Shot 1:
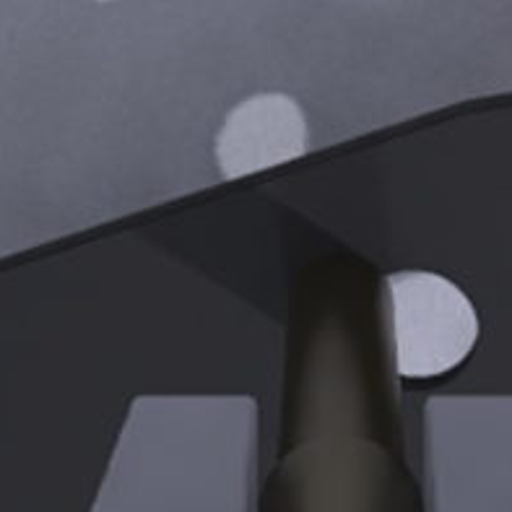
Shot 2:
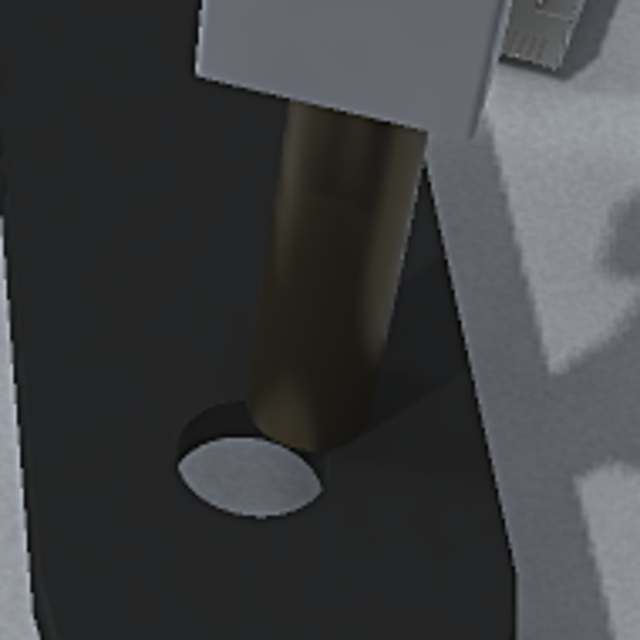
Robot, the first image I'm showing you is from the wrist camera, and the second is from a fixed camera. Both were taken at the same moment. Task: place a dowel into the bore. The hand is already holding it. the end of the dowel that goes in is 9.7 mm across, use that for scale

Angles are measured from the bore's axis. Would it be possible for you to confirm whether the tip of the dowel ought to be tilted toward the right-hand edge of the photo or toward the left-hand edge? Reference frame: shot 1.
It ought to be tilted toward the right-hand edge.
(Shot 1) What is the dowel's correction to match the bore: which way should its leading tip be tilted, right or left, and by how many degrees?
Right, 4.9 degrees
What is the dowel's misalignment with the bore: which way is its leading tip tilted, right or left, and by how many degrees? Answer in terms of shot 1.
Left, 4.9 degrees
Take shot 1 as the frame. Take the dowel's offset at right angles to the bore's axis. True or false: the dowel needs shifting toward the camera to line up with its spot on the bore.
False
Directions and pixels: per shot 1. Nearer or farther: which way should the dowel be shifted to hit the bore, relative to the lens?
Farther
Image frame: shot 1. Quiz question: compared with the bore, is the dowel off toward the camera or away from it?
Toward it
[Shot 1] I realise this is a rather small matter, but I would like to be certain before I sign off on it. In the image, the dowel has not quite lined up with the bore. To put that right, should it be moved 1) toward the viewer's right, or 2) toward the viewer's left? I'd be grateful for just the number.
1
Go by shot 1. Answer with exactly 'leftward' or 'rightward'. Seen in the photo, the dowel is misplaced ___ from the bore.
leftward
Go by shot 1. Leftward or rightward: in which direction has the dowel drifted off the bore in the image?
Leftward
